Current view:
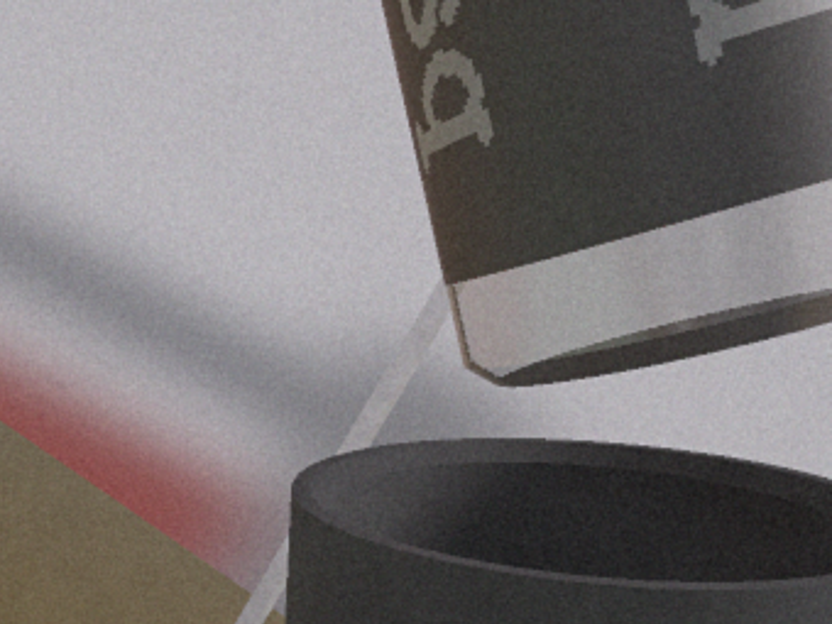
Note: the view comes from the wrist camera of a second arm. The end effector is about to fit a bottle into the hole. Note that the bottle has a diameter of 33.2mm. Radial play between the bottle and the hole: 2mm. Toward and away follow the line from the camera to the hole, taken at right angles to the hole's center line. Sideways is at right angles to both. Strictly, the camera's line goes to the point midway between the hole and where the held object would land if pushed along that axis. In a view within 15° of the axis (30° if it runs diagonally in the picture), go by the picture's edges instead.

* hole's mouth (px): (581, 496)
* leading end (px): (695, 334)
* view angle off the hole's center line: 76°
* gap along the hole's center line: 11.5 mm
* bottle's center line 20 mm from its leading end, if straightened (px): (740, 47)
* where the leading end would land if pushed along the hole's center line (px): (673, 480)
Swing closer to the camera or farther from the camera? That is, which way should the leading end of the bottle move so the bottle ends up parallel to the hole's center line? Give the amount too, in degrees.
farther, 1°
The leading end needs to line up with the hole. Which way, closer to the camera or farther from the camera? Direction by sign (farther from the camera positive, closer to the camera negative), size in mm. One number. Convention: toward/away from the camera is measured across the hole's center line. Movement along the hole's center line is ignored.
-7.9
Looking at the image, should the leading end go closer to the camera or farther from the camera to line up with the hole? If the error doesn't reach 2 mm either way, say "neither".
closer
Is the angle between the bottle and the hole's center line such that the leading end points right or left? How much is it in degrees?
right, 17°
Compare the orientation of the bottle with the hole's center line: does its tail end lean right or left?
left
